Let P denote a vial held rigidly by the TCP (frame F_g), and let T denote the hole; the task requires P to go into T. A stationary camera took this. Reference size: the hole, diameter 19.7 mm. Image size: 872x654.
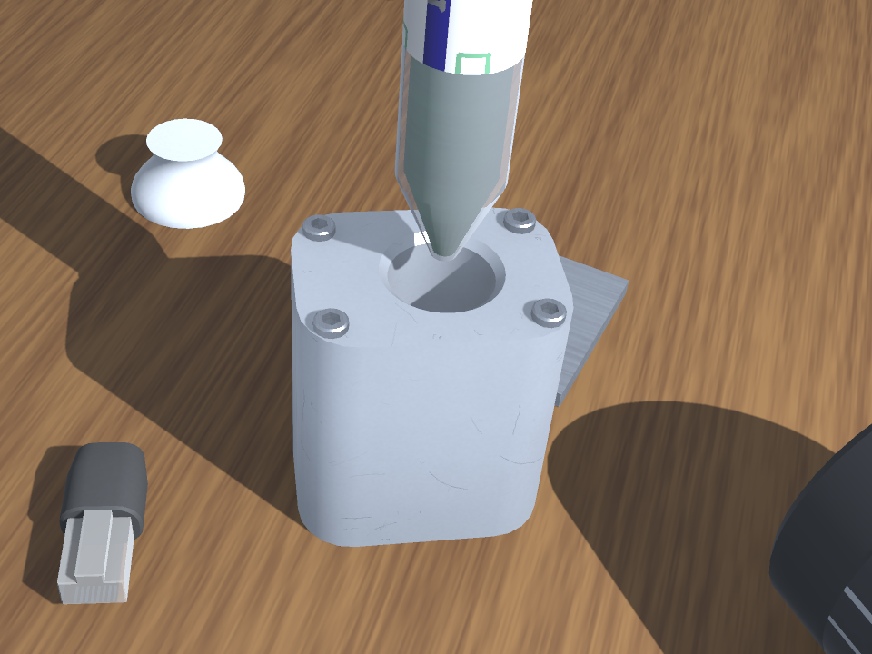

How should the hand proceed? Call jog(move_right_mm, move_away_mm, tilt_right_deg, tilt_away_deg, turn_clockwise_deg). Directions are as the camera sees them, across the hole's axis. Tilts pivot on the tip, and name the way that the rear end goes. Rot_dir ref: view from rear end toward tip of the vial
jog(0.1, -0.2, 0, 0, 0)
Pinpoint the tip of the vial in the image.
(443, 252)
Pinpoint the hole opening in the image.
(442, 270)
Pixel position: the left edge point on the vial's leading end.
(430, 251)
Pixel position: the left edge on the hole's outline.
(388, 264)
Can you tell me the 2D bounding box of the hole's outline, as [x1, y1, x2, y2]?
[387, 236, 496, 306]
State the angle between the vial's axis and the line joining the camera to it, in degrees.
51
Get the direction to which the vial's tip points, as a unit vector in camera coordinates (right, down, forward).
[-0.07, 0.73, 0.68]
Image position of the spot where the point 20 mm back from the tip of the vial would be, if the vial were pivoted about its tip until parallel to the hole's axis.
(452, 160)
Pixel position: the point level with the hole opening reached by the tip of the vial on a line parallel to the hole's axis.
(442, 269)
